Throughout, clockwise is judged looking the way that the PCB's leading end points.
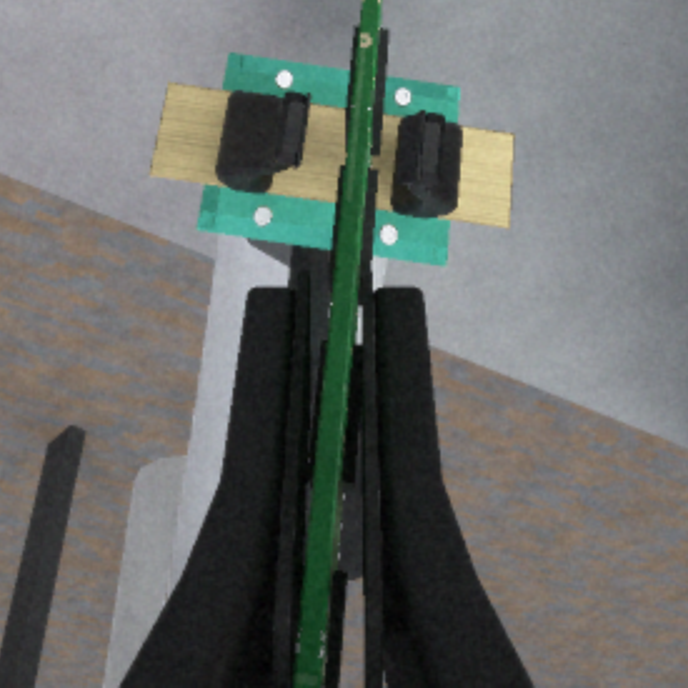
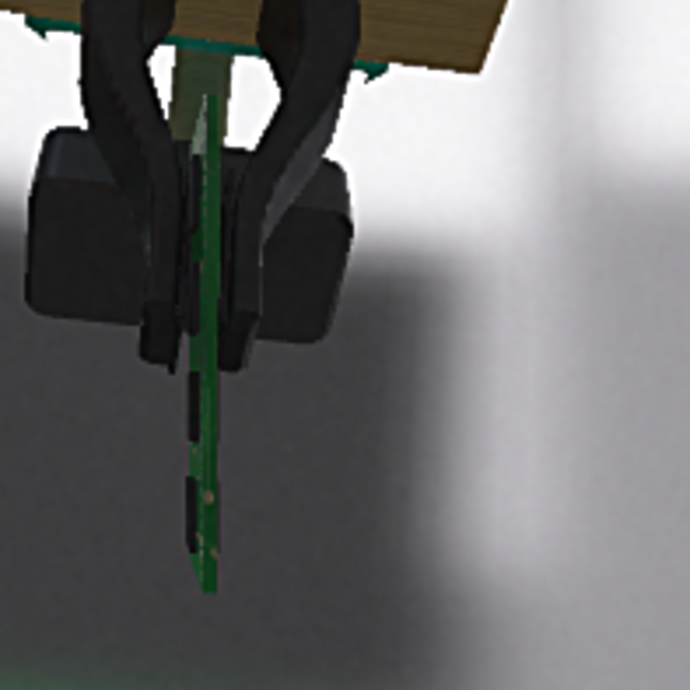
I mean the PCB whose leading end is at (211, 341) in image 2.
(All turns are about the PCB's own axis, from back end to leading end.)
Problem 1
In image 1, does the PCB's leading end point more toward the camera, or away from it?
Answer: away
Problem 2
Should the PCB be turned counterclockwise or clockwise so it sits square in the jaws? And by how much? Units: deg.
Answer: 5.7° counterclockwise
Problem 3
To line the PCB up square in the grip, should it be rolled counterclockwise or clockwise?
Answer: counterclockwise
